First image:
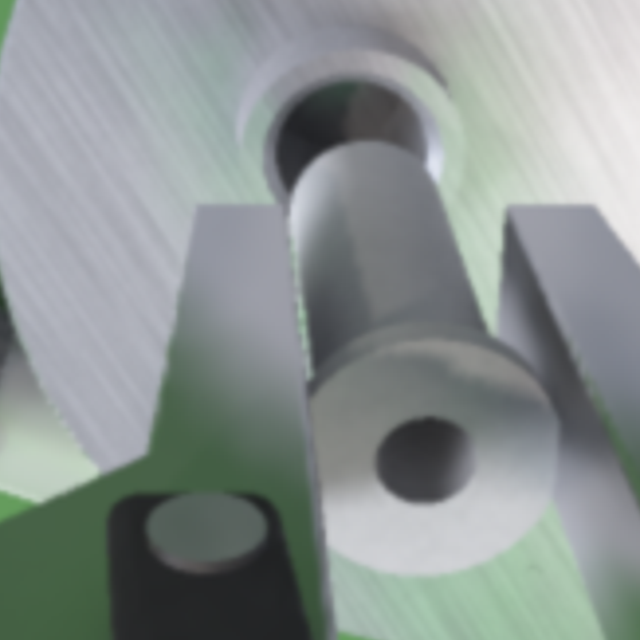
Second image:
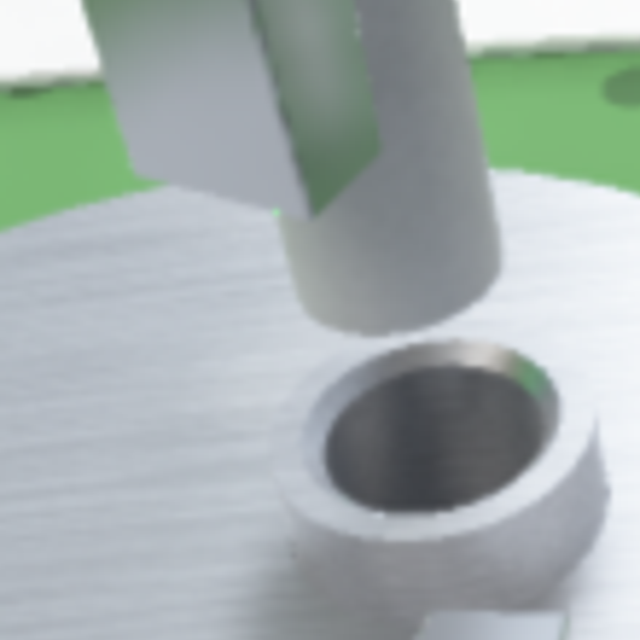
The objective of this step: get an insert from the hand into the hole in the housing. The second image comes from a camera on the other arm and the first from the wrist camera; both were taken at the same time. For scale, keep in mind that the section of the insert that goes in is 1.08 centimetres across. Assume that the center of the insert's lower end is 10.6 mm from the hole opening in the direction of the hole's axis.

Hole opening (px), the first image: [352, 157]
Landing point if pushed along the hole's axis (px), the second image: [433, 425]

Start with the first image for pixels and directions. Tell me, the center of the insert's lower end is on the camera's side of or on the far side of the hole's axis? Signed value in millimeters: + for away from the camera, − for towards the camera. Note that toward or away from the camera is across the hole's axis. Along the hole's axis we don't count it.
-0.2
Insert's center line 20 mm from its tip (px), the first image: [399, 349]

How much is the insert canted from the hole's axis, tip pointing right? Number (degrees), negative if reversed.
0

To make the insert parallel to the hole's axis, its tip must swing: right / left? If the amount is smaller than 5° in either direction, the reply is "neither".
neither
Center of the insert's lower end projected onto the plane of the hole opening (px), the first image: [353, 155]
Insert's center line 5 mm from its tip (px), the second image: [381, 188]
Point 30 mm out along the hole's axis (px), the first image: [396, 345]
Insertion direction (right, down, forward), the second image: [0.07, 0.73, 0.68]
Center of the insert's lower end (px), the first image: [365, 210]
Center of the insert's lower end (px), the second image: [399, 267]
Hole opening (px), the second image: [430, 424]
